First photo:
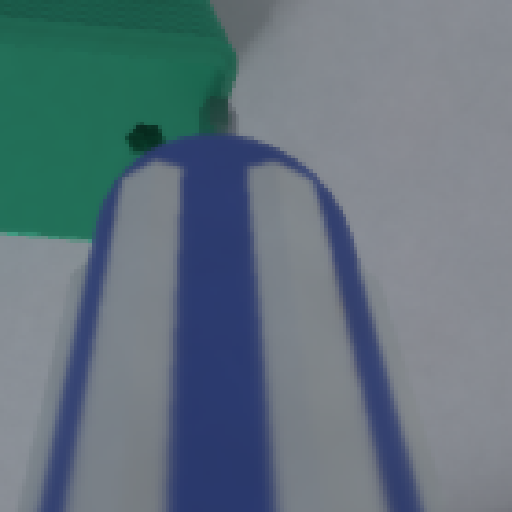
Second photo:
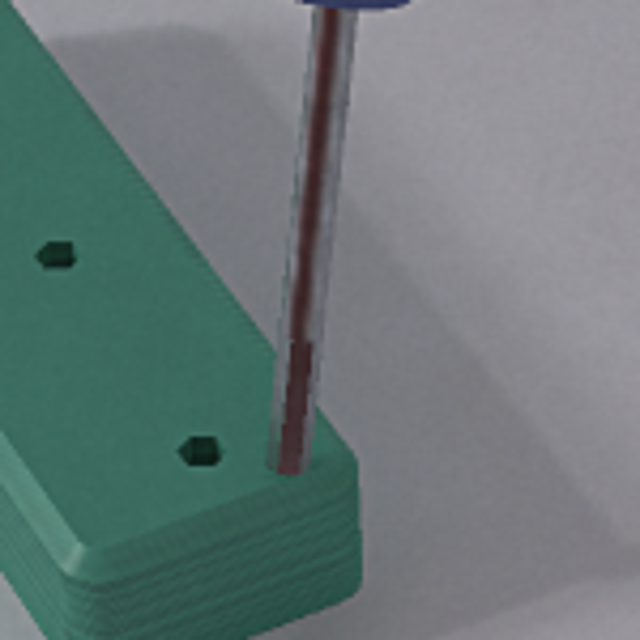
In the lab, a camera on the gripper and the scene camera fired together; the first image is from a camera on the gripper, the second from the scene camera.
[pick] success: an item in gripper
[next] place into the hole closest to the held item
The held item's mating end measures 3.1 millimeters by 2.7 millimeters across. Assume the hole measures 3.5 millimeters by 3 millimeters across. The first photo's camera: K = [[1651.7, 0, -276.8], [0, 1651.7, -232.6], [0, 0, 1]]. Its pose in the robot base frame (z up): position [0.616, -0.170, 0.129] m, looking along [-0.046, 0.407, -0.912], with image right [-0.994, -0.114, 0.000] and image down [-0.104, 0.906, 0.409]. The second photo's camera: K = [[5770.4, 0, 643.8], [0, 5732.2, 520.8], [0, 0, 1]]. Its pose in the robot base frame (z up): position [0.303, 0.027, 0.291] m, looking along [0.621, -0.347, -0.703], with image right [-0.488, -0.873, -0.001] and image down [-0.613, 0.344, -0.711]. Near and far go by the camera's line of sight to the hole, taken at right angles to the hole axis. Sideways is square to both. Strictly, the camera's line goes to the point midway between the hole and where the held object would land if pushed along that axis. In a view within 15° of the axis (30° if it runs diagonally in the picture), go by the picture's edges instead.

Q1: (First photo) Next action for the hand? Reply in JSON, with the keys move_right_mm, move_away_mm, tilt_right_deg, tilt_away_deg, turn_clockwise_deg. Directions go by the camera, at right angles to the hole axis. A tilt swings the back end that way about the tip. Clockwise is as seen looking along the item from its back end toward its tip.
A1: {"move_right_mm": -6.6, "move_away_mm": 0.7, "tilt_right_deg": 6, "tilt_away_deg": 26, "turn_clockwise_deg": 7}
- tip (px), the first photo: (217, 111)
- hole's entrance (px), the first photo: (145, 139)
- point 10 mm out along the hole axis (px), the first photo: (174, 215)
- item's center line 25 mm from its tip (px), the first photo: (220, 199)
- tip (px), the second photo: (286, 470)
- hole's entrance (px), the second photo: (202, 451)
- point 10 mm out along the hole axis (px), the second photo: (194, 347)
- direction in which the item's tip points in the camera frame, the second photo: [-0.12, 0.94, 0.32]
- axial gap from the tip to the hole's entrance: 0.7 mm
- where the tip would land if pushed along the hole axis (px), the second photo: (287, 478)
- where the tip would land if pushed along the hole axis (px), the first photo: (215, 106)
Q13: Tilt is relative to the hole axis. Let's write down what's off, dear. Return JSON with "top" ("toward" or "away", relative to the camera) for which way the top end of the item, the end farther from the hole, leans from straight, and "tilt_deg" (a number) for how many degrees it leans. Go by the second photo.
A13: {"top": "away", "tilt_deg": 25}
